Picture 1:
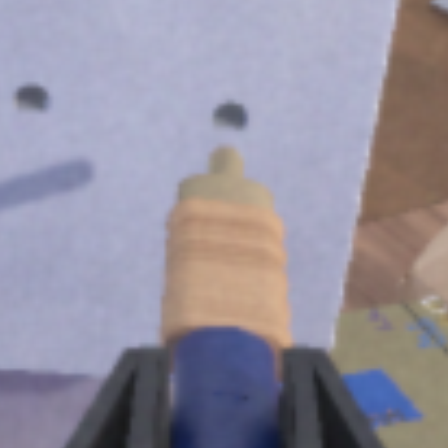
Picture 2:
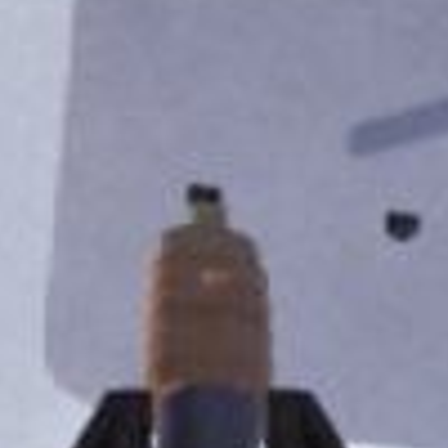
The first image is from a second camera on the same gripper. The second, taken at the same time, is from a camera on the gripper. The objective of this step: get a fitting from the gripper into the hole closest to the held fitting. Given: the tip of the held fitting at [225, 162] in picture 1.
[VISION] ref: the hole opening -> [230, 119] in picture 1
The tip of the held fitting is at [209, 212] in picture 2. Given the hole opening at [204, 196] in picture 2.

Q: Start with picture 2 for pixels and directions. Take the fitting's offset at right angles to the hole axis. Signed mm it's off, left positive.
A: -1.0 mm
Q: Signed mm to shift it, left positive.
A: 1.0 mm
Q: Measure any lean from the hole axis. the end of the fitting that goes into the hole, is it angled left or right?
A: left
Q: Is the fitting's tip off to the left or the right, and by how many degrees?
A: The left, 3°
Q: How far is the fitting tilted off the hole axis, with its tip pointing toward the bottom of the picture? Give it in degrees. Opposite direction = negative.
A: -9
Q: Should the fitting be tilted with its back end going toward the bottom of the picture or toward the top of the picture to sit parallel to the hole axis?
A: up
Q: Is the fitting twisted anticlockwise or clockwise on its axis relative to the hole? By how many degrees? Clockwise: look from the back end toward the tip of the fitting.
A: Can't tell exactly from this view: somewhere between 23° clockwise and 8° anticlockwise. I'd look again from closer, or from another side.
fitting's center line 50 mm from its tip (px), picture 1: [225, 375]
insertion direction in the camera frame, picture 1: [-0.08, -0.61, 0.79]
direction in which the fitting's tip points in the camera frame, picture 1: [-0.03, -0.47, 0.88]
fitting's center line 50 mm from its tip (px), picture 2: [209, 435]
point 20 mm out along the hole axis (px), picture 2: [192, 233]
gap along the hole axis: 9.2 mm
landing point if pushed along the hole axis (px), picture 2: [213, 195]
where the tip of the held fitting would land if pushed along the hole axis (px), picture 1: [220, 120]
